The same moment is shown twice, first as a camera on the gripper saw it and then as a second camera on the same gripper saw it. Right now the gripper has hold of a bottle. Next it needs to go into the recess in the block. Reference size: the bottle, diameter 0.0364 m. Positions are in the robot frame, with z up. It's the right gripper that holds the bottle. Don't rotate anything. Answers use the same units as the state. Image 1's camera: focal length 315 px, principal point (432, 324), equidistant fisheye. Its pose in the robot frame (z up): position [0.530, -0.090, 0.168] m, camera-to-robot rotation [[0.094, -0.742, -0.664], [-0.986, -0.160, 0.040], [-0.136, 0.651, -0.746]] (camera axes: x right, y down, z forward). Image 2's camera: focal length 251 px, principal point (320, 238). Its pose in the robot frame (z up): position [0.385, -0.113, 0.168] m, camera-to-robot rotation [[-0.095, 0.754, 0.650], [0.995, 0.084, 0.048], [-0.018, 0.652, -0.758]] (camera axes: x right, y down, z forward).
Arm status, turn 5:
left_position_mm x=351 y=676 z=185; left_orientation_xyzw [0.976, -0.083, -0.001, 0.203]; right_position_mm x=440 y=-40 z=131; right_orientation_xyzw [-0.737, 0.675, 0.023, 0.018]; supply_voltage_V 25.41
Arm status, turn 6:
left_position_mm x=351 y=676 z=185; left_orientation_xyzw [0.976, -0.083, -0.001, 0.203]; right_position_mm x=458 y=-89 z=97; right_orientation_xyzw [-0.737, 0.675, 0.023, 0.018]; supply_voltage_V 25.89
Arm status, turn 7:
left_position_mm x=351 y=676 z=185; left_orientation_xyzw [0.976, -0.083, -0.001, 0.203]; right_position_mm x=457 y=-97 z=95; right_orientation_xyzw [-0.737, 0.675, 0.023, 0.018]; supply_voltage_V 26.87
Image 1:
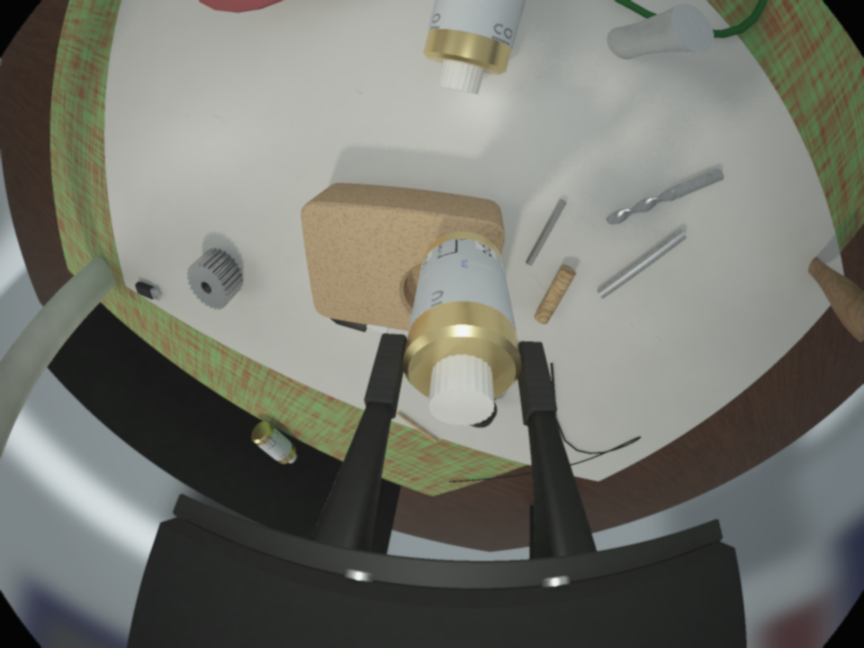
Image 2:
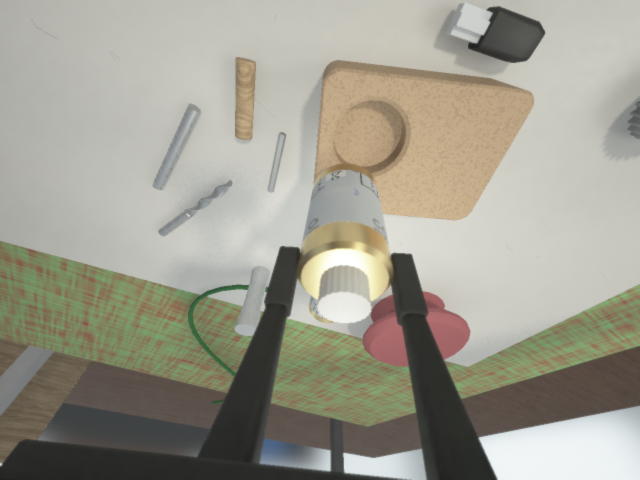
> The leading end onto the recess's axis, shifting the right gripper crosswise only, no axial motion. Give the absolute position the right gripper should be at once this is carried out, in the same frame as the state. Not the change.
x=431 y=-87 z=95

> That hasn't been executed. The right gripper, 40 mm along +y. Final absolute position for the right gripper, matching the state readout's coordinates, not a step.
x=457 y=-57 z=95
